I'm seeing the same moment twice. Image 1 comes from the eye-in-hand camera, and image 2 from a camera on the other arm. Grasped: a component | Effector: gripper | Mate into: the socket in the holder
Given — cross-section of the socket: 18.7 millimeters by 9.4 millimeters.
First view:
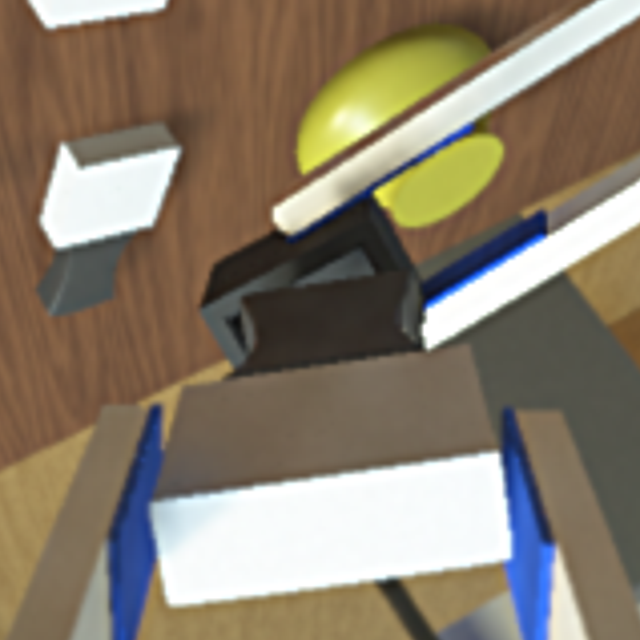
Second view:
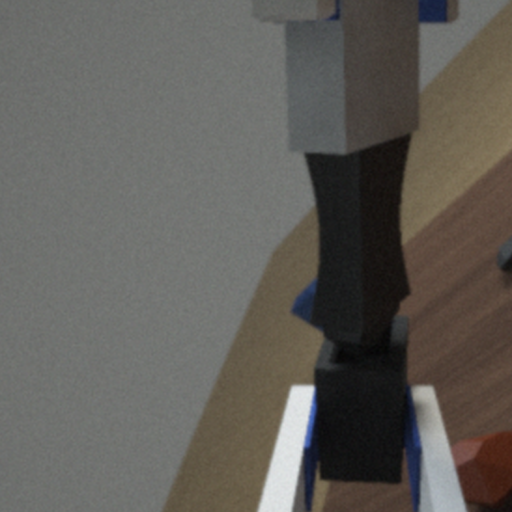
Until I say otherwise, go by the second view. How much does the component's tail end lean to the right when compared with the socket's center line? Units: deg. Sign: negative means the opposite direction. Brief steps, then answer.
Leading end at (363, 345)
50 mm back along its center line: (359, 66)
If it were straight, that would be at (359, 66)
The difference has a component of 0.0 px to the left
At about 6.17 px/mm, that's 0.0 / 6.17 = 0.0 mm
Its tail end leans asin(0.0 / 50) = 0° that way
=> 0

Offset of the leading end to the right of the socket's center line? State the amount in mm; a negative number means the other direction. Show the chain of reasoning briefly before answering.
Leading end at (363, 345), socket at (364, 340)
Gap along the axis ≈ 0.2 mm
Pushed straight in, it lands at (363, 346)
Its miss has a component of 1.4 px to the left
Scale that way ≈ 5.42 px/mm
Offset = 1.4 / 5.42 = 0.3 mm
=> -0.3

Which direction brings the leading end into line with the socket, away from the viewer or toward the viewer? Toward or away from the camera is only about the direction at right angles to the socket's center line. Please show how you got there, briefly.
The second view: leading end at (363, 345), socket at (364, 340)
The first view: leading end at (333, 305), socket at (313, 316)
Let g be the gap along the axis, d the offset away from the second view's camera, and s the offset to the right in the second view
s ≈ -0.3 mm
In the second view it looks -1.1 mm out along the axis: 0.91 g + 0.42 d = -1.1
In the first view it looks 2.4 mm across the axis (right is positive): -0.79 d - 0.61 s = 2.4
Solving: g = 0.1 mm, d = -2.8 mm
=> Away

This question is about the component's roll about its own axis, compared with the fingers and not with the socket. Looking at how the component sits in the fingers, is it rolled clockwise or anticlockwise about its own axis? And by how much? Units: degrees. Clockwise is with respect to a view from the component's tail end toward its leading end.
Anticlockwise, 9°

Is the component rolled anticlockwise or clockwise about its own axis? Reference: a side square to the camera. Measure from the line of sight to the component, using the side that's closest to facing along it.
Clockwise

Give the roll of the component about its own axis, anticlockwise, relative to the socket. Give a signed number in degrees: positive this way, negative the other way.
-20
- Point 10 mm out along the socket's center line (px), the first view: (312, 340)
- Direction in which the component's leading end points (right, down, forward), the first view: [0.00, -0.25, 0.97]
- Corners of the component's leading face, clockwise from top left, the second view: (347, 351), (364, 337), (378, 340), (362, 354)
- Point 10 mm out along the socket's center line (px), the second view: (363, 290)
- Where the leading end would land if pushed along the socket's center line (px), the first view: (333, 305)

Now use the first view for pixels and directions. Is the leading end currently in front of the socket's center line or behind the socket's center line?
In front
